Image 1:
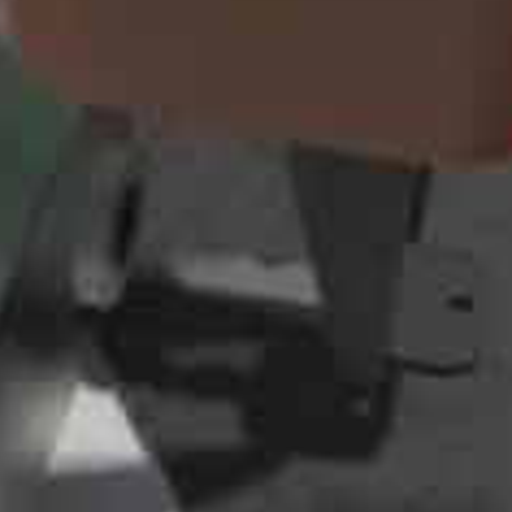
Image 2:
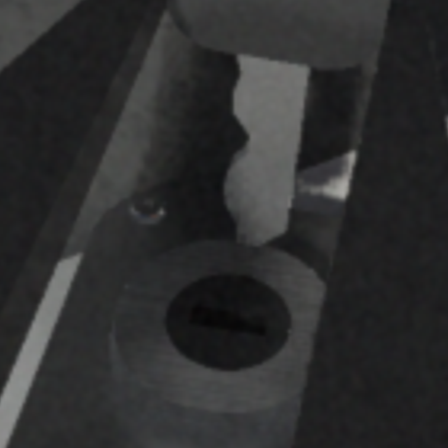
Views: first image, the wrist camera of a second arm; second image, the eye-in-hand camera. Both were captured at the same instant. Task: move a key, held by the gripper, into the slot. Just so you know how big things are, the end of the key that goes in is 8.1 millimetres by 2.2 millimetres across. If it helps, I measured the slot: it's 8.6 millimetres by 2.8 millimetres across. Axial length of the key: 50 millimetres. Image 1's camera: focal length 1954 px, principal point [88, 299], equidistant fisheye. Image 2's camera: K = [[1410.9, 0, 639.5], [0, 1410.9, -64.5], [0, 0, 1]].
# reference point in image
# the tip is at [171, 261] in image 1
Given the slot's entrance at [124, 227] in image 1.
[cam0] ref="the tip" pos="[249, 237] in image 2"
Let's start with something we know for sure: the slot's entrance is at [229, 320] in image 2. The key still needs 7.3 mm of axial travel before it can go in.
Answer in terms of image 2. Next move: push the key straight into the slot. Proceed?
No. Tilt the key's back end 3 degrees right, pivoting on its tip. Move the key 6 mm toward the camera. Then guide it straight in.
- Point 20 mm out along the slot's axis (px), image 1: [250, 254]
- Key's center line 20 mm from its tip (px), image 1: [297, 284]
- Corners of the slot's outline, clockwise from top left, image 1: [132, 200], [133, 211], [116, 254], [115, 243]
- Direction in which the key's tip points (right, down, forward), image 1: [-0.97, -0.18, 0.19]
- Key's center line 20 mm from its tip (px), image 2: [266, 106]
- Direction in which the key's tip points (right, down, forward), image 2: [-0.23, 0.83, 0.51]
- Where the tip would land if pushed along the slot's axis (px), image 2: [240, 280]
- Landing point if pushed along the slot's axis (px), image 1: [126, 251]
